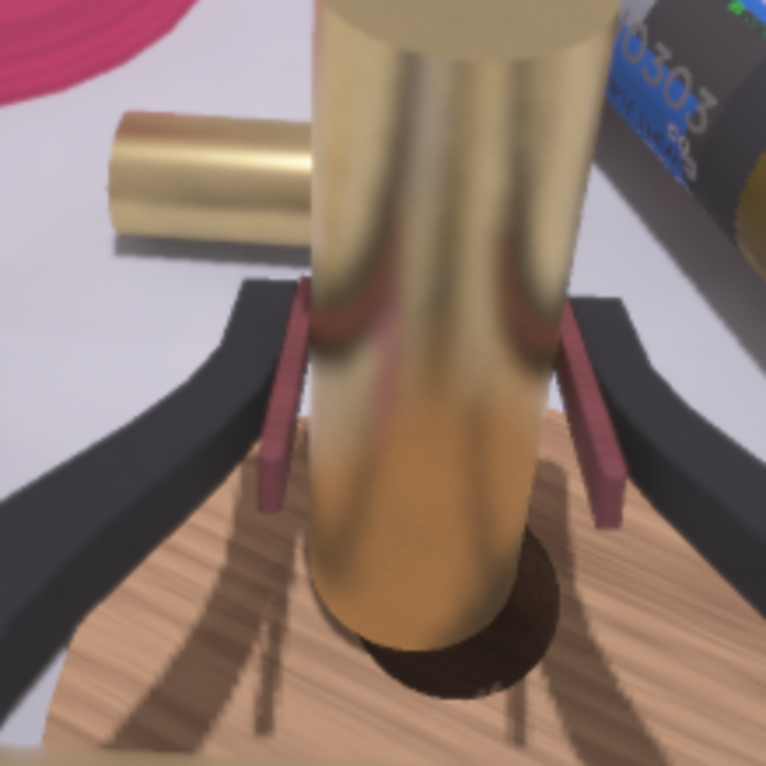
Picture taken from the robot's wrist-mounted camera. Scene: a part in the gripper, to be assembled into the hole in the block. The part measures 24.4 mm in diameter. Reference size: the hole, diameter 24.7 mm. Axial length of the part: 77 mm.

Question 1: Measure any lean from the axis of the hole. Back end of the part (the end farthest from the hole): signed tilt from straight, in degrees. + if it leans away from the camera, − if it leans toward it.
6°

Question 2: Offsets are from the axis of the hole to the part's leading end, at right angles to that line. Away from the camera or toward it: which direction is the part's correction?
Toward the camera.

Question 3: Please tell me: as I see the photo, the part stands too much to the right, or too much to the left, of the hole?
Too much to the left

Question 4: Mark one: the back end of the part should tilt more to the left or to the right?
left

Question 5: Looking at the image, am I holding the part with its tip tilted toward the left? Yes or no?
Yes
